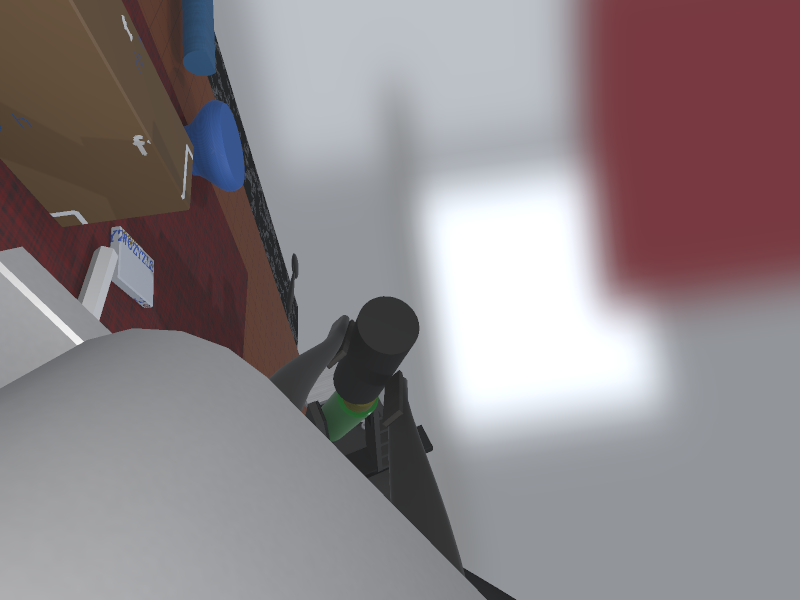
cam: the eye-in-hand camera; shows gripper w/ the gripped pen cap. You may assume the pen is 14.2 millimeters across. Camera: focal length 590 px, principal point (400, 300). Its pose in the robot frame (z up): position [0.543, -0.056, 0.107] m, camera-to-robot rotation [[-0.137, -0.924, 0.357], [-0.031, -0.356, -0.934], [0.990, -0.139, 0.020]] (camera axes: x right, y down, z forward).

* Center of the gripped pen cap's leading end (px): (358, 380)
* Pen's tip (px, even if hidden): (366, 388)
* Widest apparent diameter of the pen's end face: 10 px
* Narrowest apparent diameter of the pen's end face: 10 px
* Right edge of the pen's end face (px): (371, 388)
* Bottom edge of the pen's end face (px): (366, 393)
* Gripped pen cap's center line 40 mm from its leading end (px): (382, 336)
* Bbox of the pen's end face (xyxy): [361, 383, 371, 393]
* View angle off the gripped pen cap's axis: 21.5°
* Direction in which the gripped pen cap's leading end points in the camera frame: [-0.24, 0.44, 0.86]
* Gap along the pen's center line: 31.3 mm
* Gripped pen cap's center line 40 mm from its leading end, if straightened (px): (391, 344)

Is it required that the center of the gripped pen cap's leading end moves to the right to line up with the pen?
Yes

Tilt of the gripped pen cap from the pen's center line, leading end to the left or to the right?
Right

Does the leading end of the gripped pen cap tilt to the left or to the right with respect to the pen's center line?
Right

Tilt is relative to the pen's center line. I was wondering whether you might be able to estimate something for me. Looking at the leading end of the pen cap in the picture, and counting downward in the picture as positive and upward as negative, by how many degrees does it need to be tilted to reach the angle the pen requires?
-3.4°

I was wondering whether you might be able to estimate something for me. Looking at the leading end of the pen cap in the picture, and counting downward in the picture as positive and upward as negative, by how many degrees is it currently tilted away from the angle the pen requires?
+3.4°

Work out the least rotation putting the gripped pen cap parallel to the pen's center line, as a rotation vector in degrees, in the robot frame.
[3, -1, 4]

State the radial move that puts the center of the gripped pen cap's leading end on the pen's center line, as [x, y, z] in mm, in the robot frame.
[4.3, -4.0, 11.1]

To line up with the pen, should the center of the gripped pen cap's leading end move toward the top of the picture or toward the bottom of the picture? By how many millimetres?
Up, 5.9 mm

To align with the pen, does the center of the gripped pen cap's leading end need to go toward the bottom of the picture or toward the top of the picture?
Up
